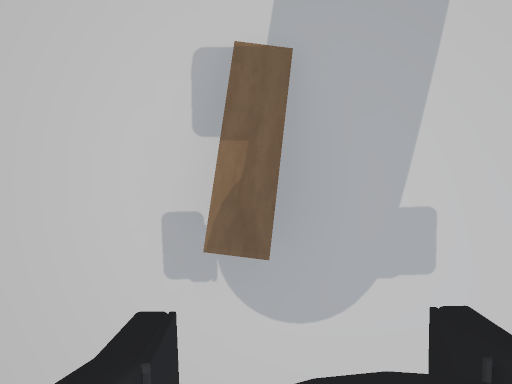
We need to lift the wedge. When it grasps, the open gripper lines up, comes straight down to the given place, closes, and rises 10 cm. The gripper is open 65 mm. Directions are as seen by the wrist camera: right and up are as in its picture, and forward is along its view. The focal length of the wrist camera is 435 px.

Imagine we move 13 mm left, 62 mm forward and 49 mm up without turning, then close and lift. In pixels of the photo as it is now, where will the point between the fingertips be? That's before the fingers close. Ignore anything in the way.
(253, 172)

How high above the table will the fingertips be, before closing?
11 mm

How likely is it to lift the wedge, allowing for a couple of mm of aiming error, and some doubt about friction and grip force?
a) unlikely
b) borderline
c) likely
c
